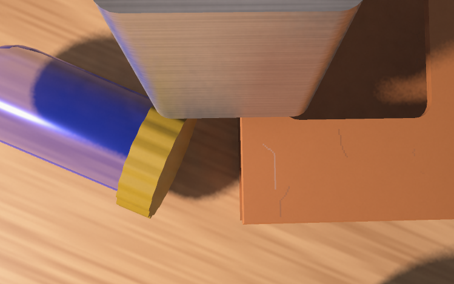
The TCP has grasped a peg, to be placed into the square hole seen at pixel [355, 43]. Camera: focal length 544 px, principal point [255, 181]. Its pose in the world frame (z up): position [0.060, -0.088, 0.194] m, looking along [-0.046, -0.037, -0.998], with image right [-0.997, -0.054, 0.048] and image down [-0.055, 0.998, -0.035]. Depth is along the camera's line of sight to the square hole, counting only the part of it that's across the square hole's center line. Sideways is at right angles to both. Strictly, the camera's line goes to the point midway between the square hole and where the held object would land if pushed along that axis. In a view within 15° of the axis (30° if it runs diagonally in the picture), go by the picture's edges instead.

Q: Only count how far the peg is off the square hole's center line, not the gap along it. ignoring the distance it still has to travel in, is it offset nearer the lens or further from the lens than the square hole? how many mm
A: nearer the lens, 13 mm

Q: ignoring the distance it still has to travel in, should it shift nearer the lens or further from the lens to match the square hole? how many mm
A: further from the lens, 13 mm

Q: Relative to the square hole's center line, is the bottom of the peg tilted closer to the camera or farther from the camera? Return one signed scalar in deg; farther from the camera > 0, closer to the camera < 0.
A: -4

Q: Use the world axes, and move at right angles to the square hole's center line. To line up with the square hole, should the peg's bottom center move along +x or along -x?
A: -x

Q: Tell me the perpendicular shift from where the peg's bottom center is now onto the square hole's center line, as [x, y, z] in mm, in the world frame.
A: [-31.4, -2.9, 0.0]

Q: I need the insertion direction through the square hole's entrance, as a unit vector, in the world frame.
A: [0.00, 0.00, -1.00]

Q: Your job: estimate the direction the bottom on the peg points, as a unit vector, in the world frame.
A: [-0.02, 0.09, -1.00]

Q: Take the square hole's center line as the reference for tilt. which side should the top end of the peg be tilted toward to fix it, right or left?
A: right

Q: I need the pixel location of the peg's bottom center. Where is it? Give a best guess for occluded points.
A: [230, 42]

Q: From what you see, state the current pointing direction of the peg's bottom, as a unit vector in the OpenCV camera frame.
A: [-0.04, 0.12, 0.99]

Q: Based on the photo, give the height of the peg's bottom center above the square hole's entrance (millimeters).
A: 3 mm

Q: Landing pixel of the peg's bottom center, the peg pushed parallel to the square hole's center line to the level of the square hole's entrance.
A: [230, 46]
